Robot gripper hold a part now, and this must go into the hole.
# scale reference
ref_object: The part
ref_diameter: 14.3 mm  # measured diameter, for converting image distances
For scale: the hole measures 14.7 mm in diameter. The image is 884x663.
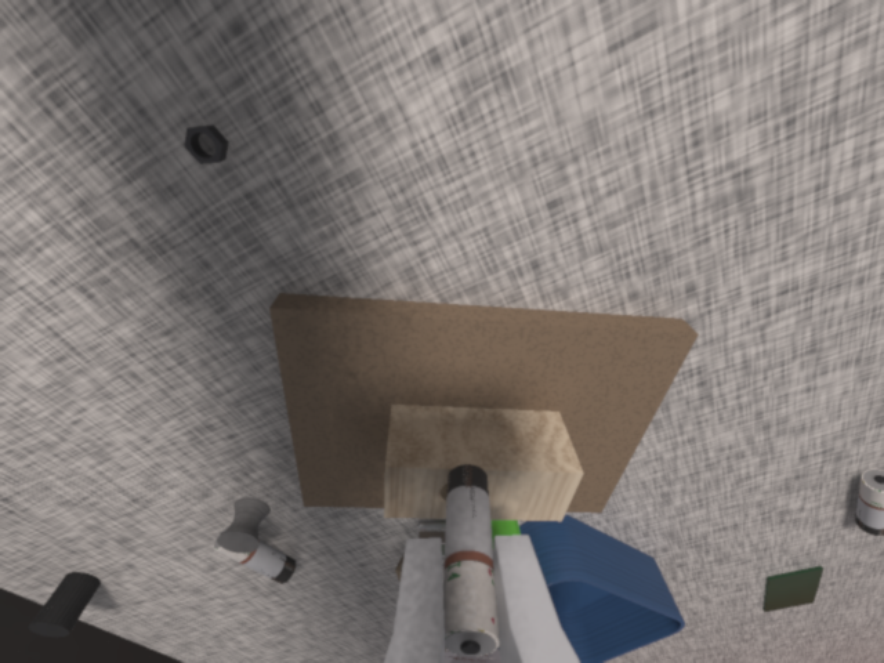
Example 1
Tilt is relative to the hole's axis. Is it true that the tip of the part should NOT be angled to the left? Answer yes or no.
no
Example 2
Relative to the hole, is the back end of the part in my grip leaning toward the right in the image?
No
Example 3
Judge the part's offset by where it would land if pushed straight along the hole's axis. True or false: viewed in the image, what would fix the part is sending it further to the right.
False
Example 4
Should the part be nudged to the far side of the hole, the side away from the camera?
Yes
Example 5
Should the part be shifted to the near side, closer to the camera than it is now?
No
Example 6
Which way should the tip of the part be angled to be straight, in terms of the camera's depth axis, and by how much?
Toward the camera, 4°
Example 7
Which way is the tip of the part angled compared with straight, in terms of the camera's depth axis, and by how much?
Away from the camera, 4°
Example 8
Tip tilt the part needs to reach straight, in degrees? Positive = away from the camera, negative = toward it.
-4°
